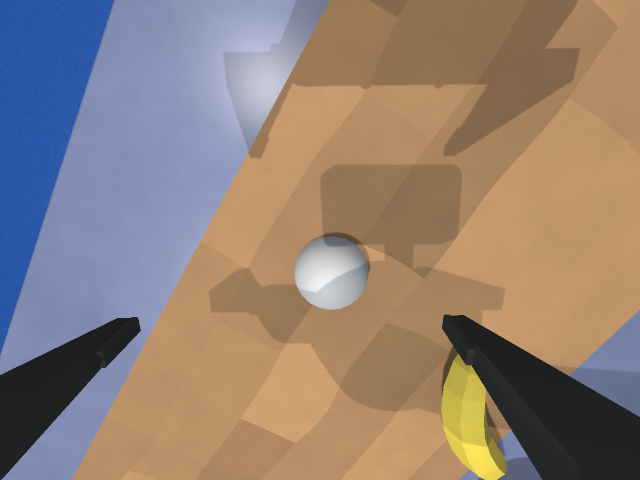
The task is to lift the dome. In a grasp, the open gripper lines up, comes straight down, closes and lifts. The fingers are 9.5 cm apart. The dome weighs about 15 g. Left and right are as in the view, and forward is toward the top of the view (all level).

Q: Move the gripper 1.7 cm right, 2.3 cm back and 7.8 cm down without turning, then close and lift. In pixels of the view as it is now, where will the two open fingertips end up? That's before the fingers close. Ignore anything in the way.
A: (251, 283) and (415, 282)

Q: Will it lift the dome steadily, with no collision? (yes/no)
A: no
